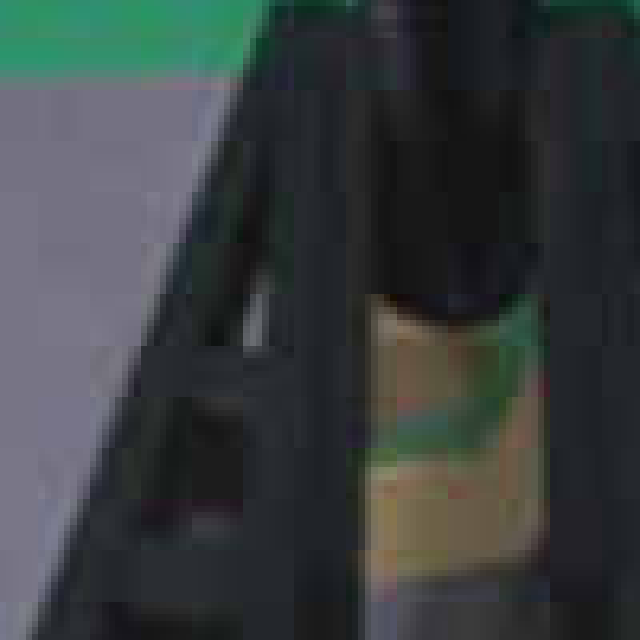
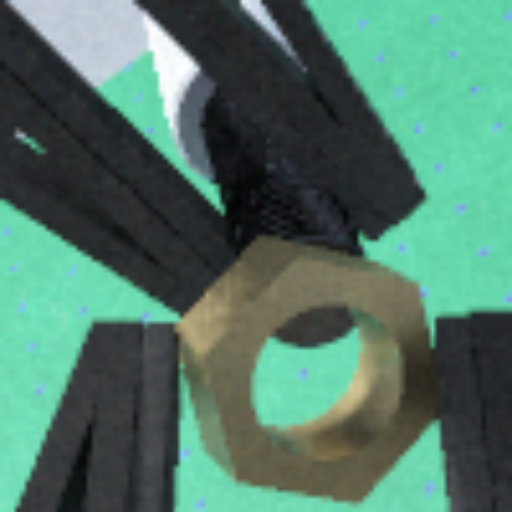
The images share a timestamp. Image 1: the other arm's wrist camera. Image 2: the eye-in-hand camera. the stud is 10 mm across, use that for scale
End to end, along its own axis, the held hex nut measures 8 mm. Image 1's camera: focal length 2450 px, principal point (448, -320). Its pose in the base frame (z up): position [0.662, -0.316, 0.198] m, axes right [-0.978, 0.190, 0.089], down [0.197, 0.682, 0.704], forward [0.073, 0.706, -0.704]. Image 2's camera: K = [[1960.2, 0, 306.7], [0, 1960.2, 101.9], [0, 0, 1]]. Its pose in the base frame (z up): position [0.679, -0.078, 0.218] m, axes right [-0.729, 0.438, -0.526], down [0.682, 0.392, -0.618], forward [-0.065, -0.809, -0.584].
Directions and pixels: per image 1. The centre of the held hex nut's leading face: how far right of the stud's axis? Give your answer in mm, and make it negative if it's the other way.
-2.9

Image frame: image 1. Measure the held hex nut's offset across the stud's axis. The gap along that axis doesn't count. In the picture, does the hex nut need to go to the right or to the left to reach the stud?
It needs to go to the right.

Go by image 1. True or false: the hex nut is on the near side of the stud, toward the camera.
True

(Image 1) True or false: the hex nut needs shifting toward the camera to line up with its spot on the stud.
False

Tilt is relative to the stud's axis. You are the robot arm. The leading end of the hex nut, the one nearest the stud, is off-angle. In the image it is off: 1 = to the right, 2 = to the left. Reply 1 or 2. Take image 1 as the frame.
2

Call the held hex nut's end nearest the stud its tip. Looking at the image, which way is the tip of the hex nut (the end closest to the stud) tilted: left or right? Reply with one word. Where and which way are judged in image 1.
left

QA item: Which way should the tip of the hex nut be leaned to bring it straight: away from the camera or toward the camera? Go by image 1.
The tip should be leaned 4° toward the camera.

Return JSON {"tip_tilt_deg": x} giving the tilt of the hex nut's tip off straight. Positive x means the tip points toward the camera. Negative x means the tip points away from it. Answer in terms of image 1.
{"tip_tilt_deg": -4}

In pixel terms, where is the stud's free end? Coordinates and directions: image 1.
(452, 272)

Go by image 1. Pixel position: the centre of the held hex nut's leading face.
(405, 365)

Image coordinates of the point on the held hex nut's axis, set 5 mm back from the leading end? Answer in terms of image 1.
(431, 426)

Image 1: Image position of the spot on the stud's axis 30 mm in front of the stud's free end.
(455, 612)

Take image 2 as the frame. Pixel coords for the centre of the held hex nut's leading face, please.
(289, 353)

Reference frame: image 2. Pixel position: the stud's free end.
(312, 293)

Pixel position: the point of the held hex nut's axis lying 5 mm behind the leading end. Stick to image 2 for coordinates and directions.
(312, 369)

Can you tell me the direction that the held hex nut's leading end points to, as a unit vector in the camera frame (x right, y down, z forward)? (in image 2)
[-0.33, -0.12, 0.94]

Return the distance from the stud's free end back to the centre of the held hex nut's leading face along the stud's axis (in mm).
6.7 mm

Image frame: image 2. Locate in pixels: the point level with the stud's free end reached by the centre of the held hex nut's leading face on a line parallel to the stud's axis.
(276, 310)

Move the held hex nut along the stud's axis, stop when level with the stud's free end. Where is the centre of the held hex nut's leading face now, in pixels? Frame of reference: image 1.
(403, 283)
